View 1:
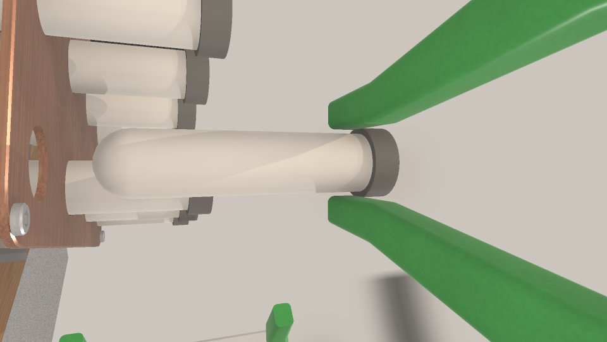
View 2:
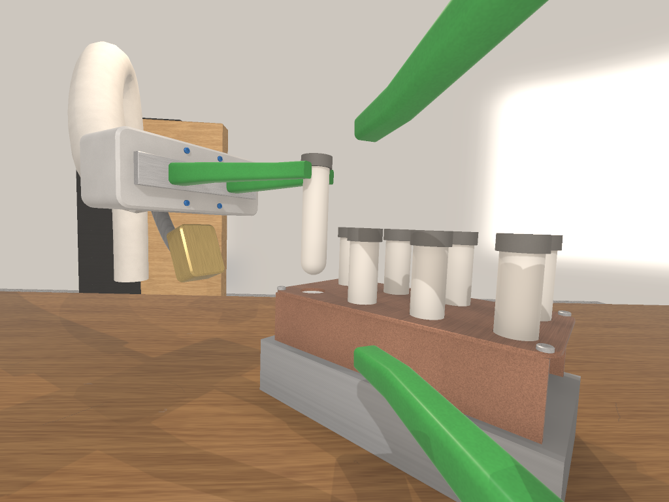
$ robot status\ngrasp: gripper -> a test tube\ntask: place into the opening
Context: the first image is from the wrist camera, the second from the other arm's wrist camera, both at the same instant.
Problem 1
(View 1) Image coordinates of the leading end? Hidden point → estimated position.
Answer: (93, 163)
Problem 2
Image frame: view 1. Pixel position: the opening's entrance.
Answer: (39, 163)
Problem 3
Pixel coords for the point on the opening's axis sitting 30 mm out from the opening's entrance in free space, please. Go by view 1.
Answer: (171, 163)
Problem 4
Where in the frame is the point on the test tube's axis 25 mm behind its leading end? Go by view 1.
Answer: (197, 163)
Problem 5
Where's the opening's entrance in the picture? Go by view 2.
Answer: (312, 290)
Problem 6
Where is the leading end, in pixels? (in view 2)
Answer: (313, 274)
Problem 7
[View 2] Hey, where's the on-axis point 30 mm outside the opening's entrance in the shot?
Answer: (314, 248)
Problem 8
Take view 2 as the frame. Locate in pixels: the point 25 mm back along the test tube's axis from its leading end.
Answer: (314, 239)
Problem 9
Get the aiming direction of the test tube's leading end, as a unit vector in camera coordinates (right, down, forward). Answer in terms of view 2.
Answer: [-0.04, 1.00, 0.07]
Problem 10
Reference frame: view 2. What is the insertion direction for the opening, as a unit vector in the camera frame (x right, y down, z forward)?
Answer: [-0.04, 1.00, 0.07]
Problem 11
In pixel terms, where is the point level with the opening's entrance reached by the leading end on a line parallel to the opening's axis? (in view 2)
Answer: (312, 290)
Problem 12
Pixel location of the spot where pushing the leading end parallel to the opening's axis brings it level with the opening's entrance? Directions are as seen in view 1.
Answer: (39, 163)
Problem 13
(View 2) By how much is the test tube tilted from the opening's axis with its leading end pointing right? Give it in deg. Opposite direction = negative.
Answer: 0
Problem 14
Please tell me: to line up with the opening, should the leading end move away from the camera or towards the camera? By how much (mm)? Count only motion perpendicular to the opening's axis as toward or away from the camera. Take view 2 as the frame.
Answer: towards, 0.1 mm
